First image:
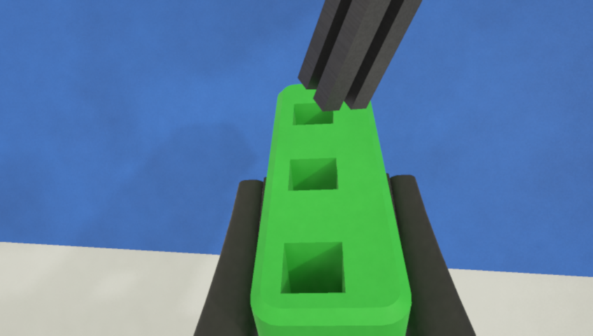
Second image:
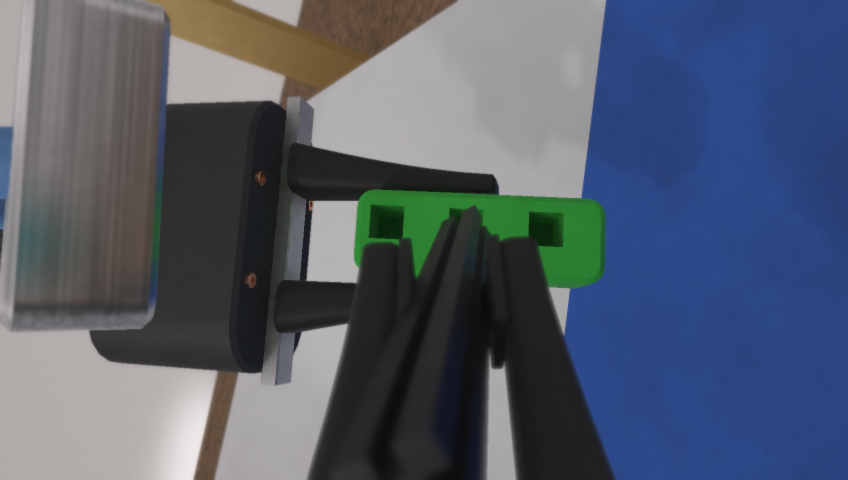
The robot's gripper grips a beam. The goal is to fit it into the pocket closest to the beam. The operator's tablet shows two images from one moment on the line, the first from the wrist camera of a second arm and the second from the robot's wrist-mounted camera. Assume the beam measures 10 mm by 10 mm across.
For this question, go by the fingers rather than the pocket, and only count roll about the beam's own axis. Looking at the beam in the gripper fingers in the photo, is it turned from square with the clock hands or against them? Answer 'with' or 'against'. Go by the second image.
against
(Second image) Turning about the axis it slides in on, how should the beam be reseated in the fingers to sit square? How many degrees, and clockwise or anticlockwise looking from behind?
26 degrees clockwise
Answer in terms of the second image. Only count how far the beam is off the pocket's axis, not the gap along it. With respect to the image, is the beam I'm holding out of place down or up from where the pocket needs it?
down
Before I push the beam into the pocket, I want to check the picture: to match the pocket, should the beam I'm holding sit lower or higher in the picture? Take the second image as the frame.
higher
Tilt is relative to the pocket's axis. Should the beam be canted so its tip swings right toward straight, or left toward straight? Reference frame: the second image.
Left
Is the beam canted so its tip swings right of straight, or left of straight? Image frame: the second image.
Right
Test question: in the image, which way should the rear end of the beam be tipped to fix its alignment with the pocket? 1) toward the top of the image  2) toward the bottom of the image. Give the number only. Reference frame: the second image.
1
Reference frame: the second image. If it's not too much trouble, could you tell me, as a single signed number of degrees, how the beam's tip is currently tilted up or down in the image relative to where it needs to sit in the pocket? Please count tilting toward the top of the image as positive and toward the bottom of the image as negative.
+21°
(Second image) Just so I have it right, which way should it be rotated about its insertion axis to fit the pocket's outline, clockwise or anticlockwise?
Clockwise
